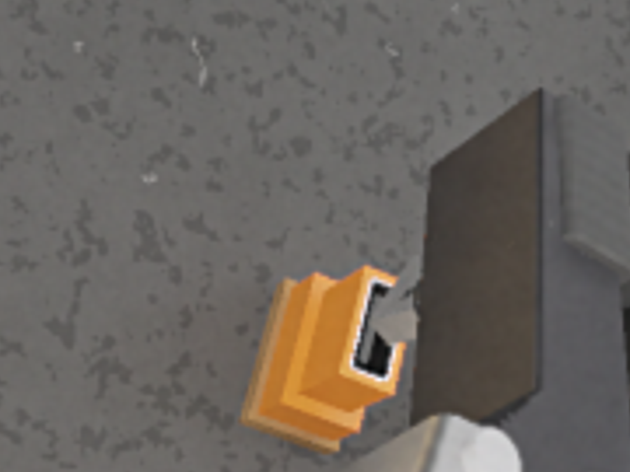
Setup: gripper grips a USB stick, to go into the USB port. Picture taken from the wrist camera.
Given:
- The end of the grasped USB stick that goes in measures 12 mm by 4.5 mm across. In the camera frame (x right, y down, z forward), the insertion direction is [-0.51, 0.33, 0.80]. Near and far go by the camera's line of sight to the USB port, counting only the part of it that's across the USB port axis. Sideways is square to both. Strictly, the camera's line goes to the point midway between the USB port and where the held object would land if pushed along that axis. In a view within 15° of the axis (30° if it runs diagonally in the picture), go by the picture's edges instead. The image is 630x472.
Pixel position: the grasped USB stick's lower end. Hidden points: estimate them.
(400, 300)
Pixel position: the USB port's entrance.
(379, 329)
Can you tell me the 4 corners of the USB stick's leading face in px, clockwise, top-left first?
(411, 256), (433, 280), (389, 347), (366, 322)
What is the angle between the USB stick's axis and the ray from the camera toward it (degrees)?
40
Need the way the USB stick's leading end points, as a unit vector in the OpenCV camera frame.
[-0.64, 0.27, 0.72]
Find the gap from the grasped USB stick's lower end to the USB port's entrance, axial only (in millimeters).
12.3
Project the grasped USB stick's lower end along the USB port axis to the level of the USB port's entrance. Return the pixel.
(356, 324)
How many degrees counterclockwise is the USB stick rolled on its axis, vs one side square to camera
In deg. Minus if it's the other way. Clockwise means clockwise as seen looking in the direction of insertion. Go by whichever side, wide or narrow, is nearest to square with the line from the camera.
31
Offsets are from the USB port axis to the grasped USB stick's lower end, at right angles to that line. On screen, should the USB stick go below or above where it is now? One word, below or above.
below
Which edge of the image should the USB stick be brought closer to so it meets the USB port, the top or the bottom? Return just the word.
bottom
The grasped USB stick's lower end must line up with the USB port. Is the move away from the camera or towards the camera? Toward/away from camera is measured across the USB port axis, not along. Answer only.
Away
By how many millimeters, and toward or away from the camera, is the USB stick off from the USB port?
2.7 mm toward the camera.
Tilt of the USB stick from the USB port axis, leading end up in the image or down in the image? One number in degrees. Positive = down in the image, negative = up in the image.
-6
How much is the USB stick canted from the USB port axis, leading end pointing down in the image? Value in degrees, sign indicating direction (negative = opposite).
-6
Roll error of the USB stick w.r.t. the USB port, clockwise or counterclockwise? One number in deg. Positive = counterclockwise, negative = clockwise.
-22
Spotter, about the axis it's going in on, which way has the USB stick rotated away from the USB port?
Clockwise
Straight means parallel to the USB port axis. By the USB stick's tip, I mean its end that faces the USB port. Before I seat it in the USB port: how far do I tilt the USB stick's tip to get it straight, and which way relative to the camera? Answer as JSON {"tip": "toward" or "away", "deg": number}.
{"tip": "away", "deg": 7}
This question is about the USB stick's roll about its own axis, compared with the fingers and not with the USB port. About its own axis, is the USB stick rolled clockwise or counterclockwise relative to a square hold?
Clockwise
